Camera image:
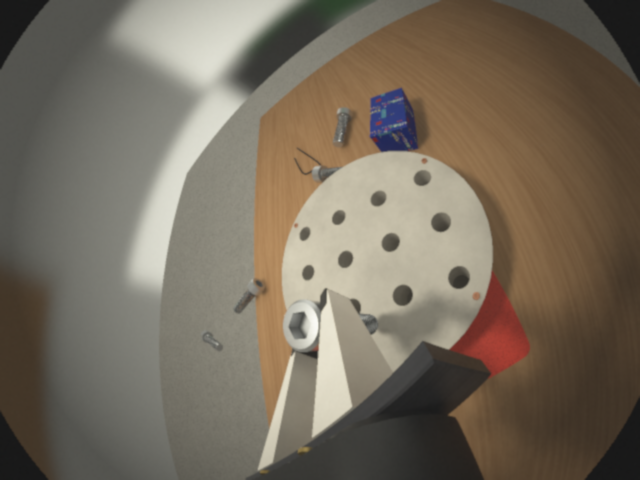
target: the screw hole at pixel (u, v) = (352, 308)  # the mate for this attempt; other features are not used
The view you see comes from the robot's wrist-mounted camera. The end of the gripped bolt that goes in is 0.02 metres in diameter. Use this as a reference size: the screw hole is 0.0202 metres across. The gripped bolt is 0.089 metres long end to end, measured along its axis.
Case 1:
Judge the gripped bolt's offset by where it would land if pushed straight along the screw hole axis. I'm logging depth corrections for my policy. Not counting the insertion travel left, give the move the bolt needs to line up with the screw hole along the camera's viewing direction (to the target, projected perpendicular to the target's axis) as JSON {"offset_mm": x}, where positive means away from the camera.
{"offset_mm": 29}

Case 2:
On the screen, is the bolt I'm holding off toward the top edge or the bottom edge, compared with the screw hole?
bottom

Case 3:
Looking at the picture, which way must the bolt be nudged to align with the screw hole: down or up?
Up
